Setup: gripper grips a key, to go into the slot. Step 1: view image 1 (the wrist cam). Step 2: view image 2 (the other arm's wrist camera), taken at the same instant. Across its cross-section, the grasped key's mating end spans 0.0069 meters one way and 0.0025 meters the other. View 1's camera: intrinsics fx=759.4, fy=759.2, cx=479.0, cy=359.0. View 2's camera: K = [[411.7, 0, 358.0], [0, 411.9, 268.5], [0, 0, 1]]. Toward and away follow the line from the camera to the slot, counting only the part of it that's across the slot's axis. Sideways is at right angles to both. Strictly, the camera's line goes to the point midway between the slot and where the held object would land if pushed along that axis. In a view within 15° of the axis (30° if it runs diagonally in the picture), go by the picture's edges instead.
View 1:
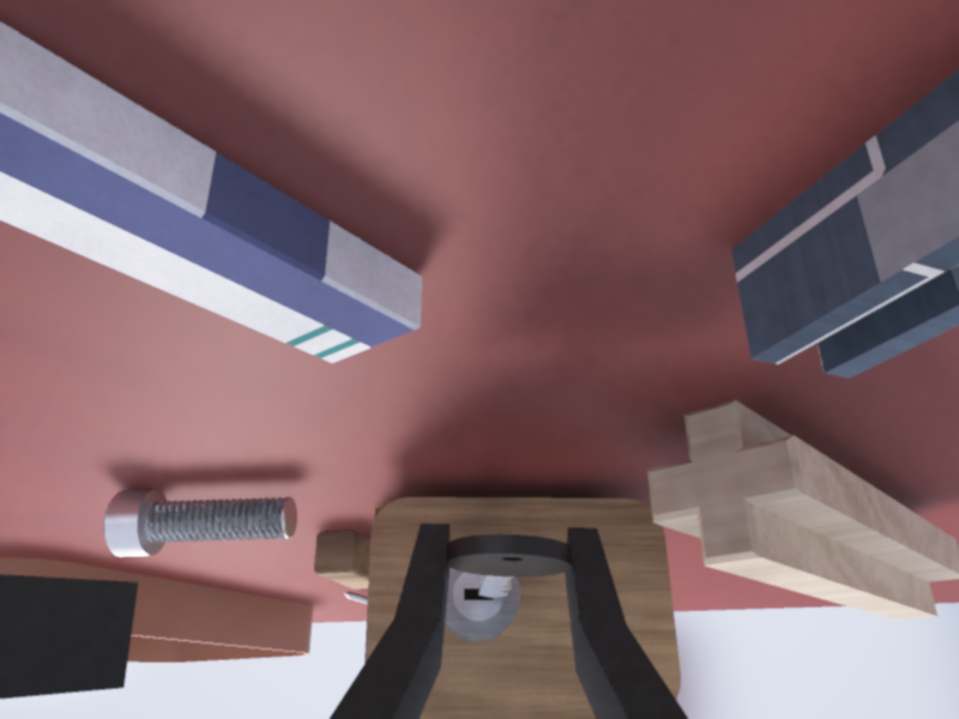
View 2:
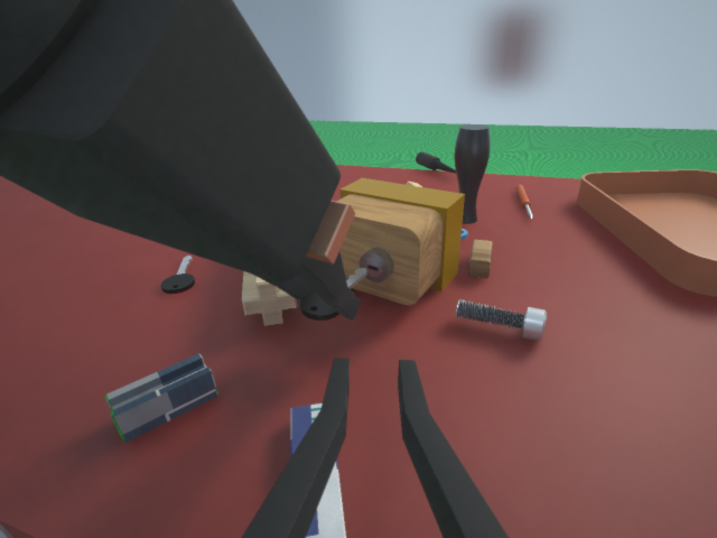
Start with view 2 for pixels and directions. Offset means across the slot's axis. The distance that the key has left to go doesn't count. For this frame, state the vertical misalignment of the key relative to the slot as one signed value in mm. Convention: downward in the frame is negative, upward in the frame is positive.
+2.4 mm
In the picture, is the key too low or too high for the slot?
It's too high in the picture.
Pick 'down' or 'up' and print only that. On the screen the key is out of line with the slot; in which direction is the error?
up
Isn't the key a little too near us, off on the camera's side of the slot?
No
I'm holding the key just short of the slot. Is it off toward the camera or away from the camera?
It's off away from the camera.
